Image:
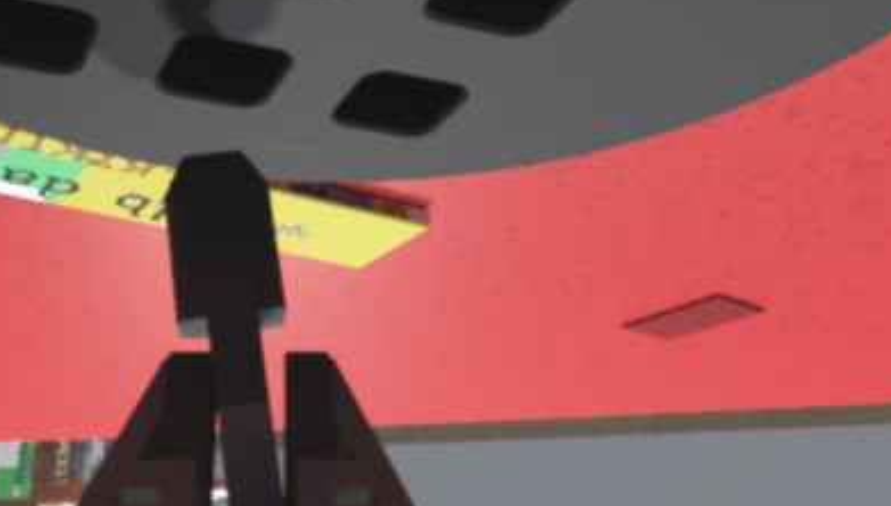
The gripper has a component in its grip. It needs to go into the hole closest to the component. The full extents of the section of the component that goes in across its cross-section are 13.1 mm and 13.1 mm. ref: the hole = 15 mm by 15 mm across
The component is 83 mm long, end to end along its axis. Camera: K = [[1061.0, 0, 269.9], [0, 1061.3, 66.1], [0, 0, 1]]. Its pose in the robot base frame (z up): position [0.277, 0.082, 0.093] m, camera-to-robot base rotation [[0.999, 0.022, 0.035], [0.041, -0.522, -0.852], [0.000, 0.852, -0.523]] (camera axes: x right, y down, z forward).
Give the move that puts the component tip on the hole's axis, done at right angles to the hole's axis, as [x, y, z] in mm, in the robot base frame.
[1.0, 3.7, 0.0]

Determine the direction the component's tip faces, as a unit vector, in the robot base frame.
[-0.14, 0.12, -0.98]

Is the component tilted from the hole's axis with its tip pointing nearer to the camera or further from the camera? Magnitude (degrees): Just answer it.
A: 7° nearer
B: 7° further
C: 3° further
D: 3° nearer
A

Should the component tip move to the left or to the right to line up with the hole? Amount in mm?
1 mm right

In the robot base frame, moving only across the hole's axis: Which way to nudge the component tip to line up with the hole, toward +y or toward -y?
+y

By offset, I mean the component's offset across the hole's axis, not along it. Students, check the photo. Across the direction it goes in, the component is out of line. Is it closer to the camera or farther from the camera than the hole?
Farther

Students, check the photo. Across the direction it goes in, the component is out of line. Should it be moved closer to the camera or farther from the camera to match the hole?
Closer

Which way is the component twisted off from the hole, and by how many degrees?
Counterclockwise, 19°

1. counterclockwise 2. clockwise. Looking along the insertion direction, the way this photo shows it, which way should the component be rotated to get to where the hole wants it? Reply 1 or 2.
2

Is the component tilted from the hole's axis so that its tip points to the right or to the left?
left

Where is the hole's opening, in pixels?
(222, 73)

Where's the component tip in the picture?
(212, 163)

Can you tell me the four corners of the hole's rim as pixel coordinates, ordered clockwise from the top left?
(183, 32), (296, 55), (257, 108), (152, 90)

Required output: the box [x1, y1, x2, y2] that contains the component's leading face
[180, 148, 243, 176]

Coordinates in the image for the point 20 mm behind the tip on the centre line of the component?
(231, 318)

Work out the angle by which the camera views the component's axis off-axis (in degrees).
71

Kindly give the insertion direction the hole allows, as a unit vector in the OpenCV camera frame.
[0.00, -0.85, 0.52]

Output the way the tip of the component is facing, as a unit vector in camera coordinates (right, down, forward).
[-0.14, -0.90, 0.41]

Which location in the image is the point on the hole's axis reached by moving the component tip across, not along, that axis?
(220, 150)

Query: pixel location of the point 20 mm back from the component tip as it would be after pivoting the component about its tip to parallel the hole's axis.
(207, 314)

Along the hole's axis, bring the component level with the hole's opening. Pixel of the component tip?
(214, 87)

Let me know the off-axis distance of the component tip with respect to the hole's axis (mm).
4
